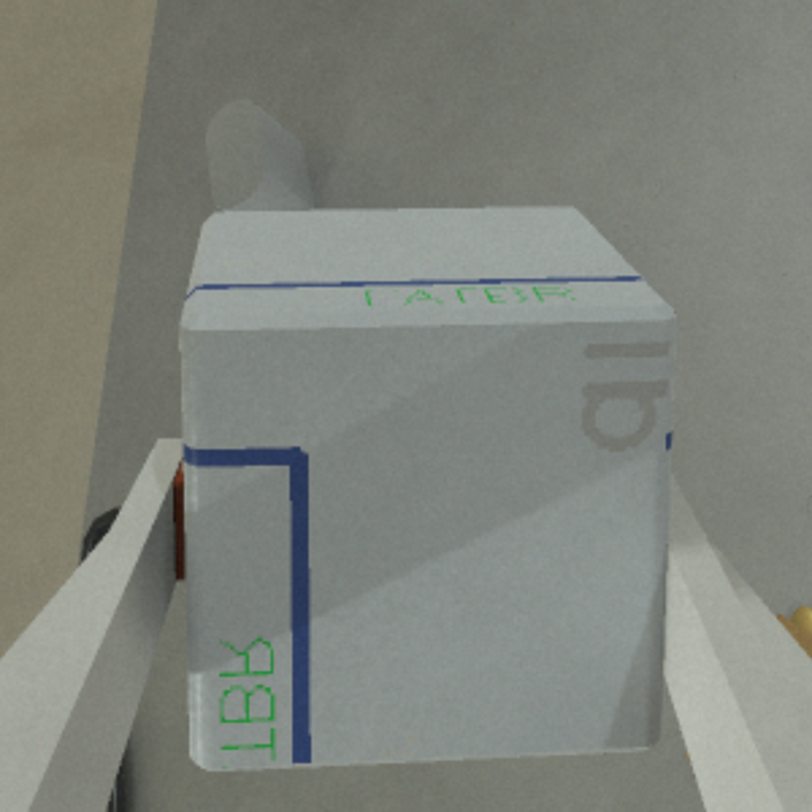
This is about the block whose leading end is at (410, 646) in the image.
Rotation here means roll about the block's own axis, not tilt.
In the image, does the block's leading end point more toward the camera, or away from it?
away
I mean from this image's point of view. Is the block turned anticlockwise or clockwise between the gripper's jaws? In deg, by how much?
5° anticlockwise
